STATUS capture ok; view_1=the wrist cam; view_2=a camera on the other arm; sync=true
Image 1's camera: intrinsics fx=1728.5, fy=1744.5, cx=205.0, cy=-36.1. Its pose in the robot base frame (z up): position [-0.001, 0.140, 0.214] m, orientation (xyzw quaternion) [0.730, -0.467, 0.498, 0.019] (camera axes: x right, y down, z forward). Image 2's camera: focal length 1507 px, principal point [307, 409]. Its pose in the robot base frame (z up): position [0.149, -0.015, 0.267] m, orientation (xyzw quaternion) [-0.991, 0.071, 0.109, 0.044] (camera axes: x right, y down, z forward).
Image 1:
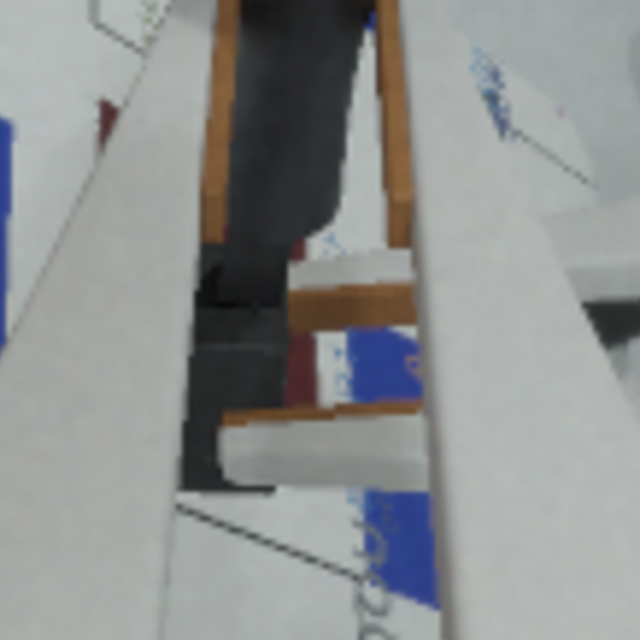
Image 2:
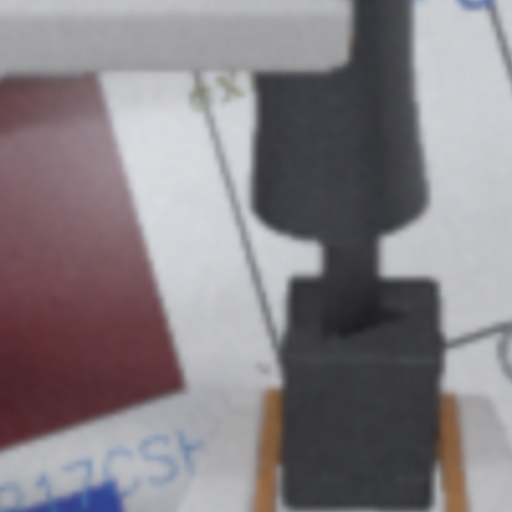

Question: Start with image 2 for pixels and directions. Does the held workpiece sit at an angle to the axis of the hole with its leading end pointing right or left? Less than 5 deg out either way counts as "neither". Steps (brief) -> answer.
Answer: Leading end at [343, 316]
30 mm back along its center line: [335, 92]
If it were straight, that would be at [350, 78]
The difference has a component of 14.3 px left
At about 9.74 px/mm, that's 14.3 / 9.74 = 1.5 mm
Its tail end leans asin(1.5 / 30) = 3° that way, so its leading end points right
Final answer: neither

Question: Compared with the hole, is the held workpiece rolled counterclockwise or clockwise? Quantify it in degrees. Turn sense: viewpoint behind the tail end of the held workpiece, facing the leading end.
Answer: 0 deg

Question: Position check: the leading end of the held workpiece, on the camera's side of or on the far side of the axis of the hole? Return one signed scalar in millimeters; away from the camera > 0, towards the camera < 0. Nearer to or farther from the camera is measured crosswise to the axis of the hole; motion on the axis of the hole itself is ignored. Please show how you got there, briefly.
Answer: Image 2: leading end at [343, 316], hole at [363, 314]
Image 1: leading end at [246, 292], hole at [216, 291]
Let g be the gap along the axis, d the offset away from image 2's camera, and s the offset to the right in image 2
s ≈ -2.3 mm
In image 2 it looks -0.3 mm out along the axis: 0.82 g + 0.57 d = -0.3
In image 1 it looks 3.6 mm across the axis (right is positive): -1.0 d - 0.02 s = 3.6
Solving: g = 2.1 mm, d = -3.6 mm
Final answer: -3.6

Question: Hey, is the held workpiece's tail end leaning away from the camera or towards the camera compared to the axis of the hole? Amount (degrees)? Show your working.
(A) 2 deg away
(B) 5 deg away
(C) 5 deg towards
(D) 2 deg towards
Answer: If it were straight, the held workpiece would be seen about 55° from end-on
It's seen about 50° from end-on
Its tail end leans 55 - 50 = 5° towards the camera, so its leading end points away from the camera
Final answer: C
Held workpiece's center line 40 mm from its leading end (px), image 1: [302, 16]
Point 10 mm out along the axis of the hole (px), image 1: [220, 226]
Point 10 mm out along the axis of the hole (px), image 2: [366, 243]
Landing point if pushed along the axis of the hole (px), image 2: [343, 331]
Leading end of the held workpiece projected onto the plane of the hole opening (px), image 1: [245, 306]

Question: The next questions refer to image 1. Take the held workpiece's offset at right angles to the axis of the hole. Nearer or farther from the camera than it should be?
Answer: nearer

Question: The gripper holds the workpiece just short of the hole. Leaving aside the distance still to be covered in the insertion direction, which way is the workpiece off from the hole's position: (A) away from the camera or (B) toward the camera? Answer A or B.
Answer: B
